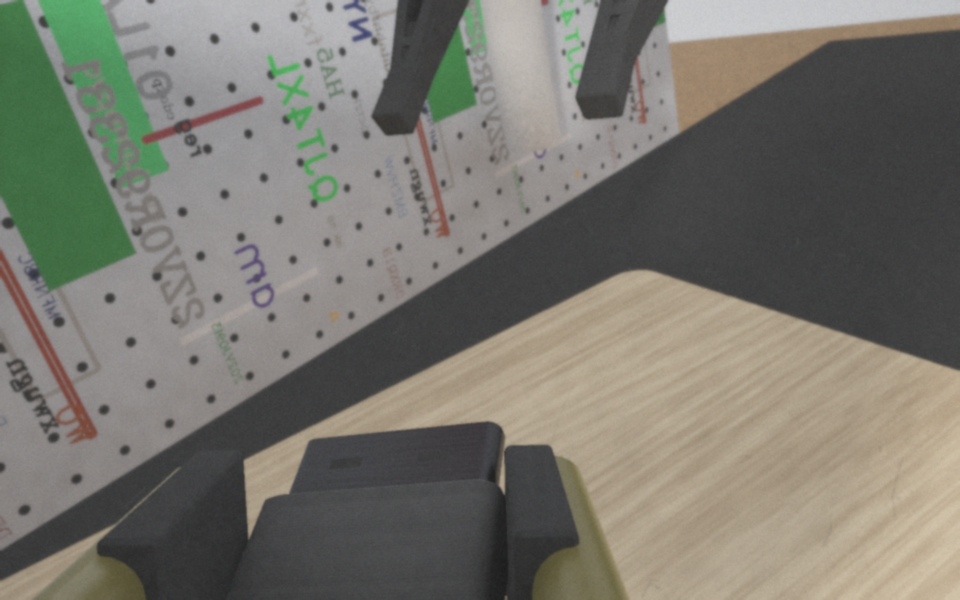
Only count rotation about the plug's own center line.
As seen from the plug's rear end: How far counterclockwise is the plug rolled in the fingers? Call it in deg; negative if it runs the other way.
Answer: 15.7
